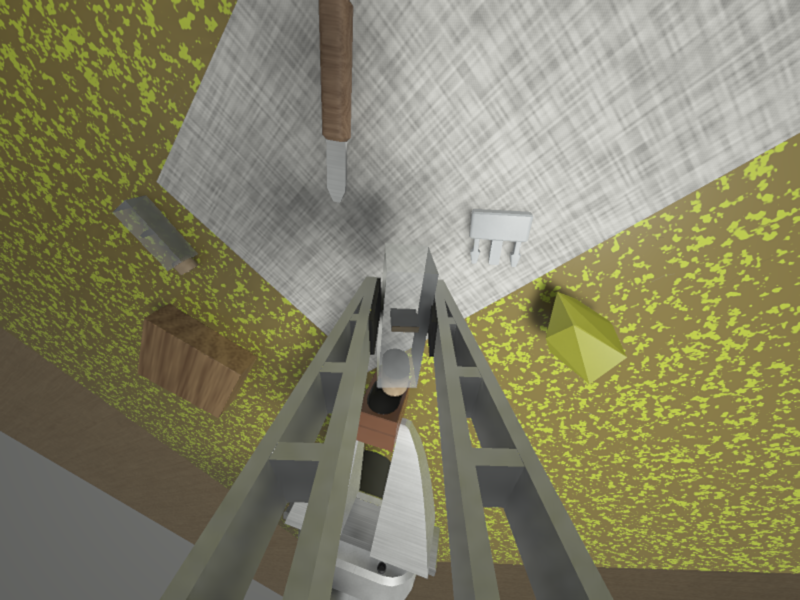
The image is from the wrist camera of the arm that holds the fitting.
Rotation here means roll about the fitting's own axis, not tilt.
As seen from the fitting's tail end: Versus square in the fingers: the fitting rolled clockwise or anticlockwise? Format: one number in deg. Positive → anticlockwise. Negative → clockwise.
6

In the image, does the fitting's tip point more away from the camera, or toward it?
Away

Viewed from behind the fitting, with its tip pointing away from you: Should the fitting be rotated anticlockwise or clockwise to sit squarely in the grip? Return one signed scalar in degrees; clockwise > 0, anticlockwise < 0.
6
